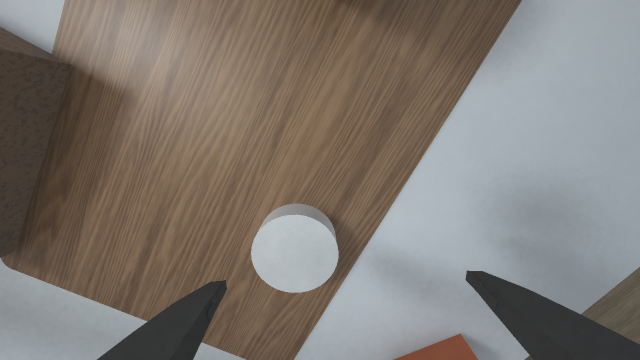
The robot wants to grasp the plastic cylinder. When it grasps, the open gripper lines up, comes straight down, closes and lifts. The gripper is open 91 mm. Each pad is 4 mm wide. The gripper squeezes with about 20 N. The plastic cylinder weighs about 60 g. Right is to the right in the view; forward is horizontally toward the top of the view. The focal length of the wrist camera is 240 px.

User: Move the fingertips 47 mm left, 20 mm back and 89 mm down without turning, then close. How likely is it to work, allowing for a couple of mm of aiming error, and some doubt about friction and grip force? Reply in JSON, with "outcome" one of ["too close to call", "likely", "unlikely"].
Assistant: {"outcome": "unlikely"}

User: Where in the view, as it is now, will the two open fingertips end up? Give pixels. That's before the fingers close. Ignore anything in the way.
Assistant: (208, 230) and (329, 225)

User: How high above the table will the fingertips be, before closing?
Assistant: 7 mm

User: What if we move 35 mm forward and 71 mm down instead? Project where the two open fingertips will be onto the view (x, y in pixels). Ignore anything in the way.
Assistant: (261, 161) and (405, 157)

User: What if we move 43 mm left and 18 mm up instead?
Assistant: (59, 326) and (361, 313)
